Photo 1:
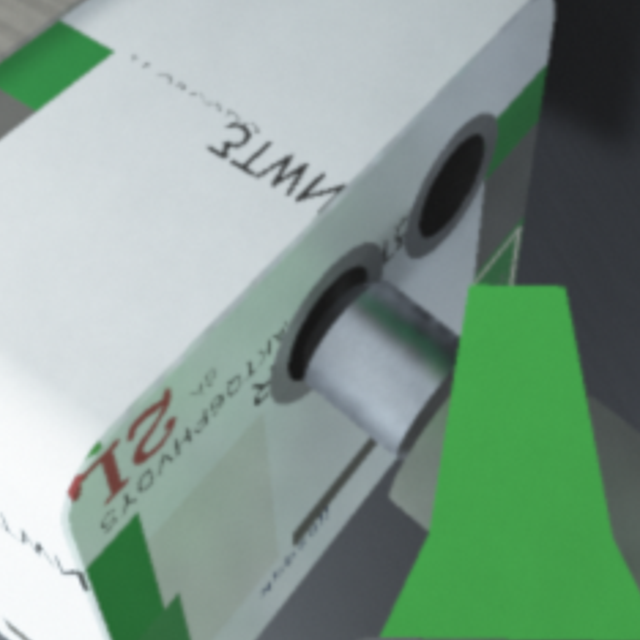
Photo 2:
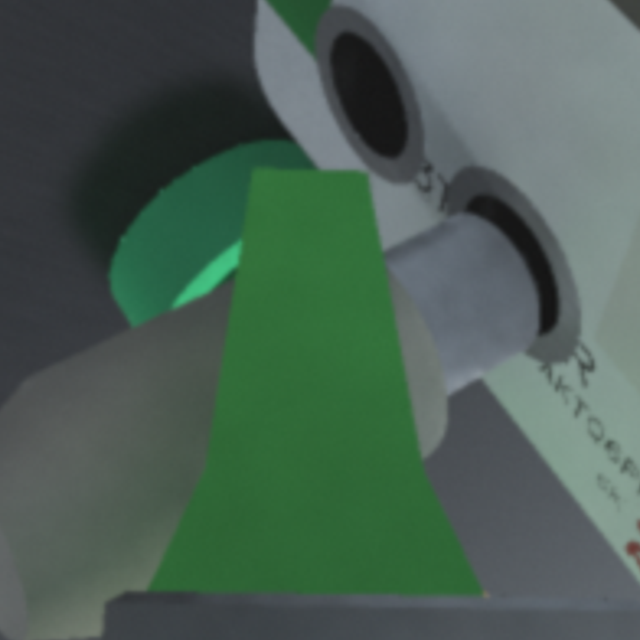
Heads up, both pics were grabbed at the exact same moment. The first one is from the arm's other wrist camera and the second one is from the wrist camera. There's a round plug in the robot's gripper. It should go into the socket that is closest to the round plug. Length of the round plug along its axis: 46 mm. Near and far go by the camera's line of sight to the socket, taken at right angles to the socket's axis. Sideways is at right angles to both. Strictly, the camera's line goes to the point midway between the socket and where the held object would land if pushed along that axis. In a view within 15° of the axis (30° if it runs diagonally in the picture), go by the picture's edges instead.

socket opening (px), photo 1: [329, 323]
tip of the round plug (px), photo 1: [334, 321]
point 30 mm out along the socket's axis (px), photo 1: [612, 500]
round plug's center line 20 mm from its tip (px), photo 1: [508, 460]
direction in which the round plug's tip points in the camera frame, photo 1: [-0.79, -0.54, 0.29]
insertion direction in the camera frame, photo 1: [-0.84, -0.43, 0.34]
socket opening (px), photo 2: [510, 264]
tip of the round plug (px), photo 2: [501, 275]
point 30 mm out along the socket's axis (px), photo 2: [181, 437]
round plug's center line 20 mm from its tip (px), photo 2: [305, 381]
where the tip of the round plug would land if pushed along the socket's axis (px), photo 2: [508, 271]
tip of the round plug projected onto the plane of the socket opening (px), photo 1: [328, 317]

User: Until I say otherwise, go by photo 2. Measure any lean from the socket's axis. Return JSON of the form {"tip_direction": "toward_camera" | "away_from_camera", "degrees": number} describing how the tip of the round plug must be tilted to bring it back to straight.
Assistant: {"tip_direction": "toward_camera", "degrees": 8}

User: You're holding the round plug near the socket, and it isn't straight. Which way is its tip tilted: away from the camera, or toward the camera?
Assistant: away

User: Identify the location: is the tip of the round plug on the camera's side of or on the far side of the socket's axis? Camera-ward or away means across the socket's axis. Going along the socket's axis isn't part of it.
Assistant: far side

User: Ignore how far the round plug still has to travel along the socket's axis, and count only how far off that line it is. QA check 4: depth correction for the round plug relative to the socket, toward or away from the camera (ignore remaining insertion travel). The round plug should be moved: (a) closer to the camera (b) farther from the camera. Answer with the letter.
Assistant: a
